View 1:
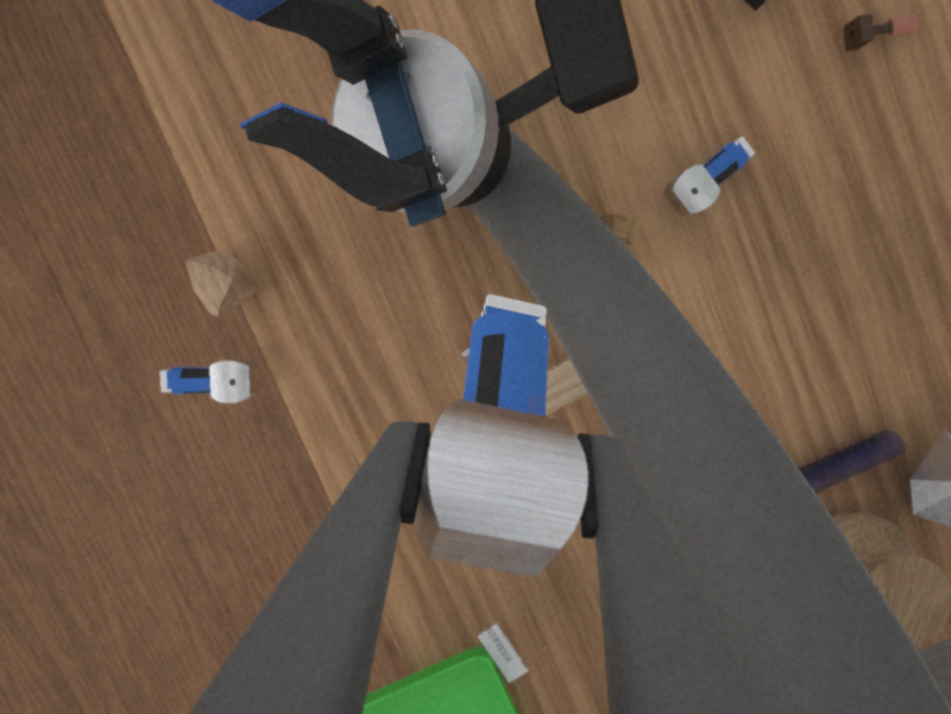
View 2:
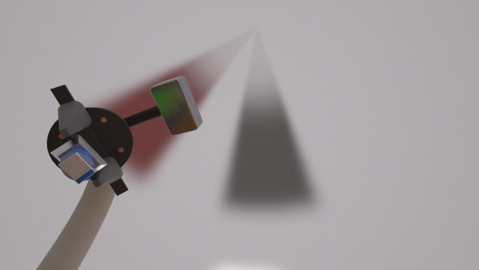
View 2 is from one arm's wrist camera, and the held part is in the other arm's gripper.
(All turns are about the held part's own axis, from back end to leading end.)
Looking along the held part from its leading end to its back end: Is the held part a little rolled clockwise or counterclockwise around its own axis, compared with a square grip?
counterclockwise

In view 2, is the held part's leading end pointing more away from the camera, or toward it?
toward

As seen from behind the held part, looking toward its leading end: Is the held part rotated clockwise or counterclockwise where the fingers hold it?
clockwise

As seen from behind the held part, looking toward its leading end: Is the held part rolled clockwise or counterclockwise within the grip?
clockwise
